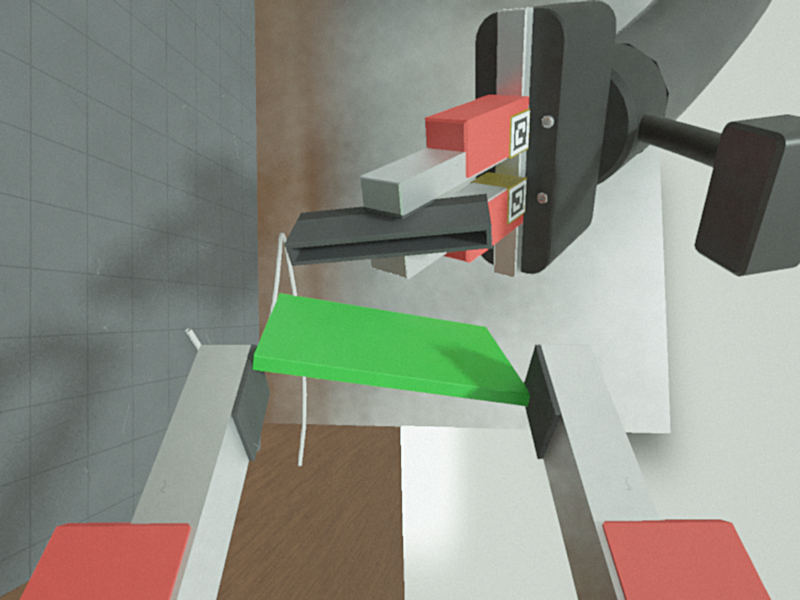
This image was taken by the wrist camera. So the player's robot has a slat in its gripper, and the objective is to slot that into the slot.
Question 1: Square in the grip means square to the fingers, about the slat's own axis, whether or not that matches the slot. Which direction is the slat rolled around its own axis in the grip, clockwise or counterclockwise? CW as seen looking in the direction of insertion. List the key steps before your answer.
Across its leading end, its midline runs from (278, 298) to (484, 331)
Square in the fingers, that would run from (278, 318) to (487, 312)
So it's rolled about 12° clockwise
=> clockwise
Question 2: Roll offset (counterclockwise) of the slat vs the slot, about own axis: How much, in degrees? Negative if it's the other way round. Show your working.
Across its leading end, its midline runs from (278, 298) to (484, 331)
Matched to the slot, that would run from (280, 333) to (487, 297)
So it's rolled about 20° clockwise
=> -20
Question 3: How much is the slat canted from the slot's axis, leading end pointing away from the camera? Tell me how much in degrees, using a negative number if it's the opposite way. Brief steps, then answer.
Leading end at (385, 315)
30 mm back along its center line: (393, 361)
If it were straight, that would be at (372, 389)
The difference has a component of 26.6 px closer to the camera
At about 2.94 px/mm, that's 26.6 / 2.94 = 9.0 mm
Its back end leans asin(9.0 / 30) = 17° that way, so its leading end points farther from the camera
=> 17
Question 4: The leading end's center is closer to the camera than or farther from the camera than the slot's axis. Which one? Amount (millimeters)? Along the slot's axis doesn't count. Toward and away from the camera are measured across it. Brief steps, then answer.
Leading end at (385, 315), slot at (386, 246)
Gap along the axis ≈ 23.8 mm
Pushed straight in, it lands at (392, 272)
Its miss has a component of 24.0 px farther from the camera
Scale that way ≈ 2.59 px/mm
Offset = 24.0 / 2.59 = 9.3 mm
=> farther, 9.3 mm
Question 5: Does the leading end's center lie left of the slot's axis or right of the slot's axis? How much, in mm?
right, 3.2 mm
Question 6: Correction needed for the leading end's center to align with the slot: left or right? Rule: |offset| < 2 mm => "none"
left
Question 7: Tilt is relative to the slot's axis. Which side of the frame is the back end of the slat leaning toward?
Right
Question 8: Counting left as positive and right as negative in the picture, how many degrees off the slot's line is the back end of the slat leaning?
-7°
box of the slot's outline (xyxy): [290, 230, 487, 262]
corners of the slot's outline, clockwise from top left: (290, 248), (486, 230), (487, 244), (294, 262)
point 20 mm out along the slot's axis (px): (380, 281)
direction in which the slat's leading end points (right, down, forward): [-0.10, -0.34, 0.94]
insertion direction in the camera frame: [0.08, -0.59, 0.81]
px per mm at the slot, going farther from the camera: 2.7
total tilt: 19 degrees
